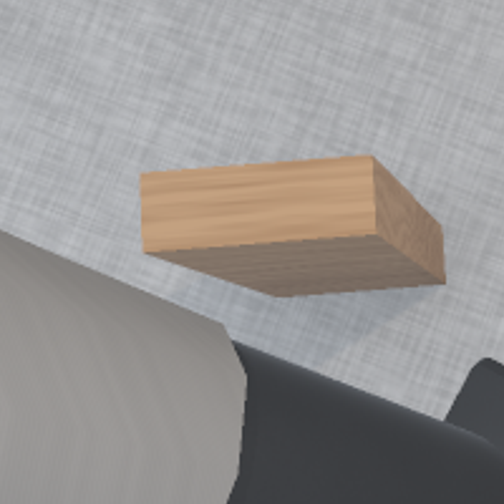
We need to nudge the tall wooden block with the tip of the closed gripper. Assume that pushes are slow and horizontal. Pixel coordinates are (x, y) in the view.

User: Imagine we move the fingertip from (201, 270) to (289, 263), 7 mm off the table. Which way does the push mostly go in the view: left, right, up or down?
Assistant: right

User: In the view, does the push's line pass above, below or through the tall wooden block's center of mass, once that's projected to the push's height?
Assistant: Through it

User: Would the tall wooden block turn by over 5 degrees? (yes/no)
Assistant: no
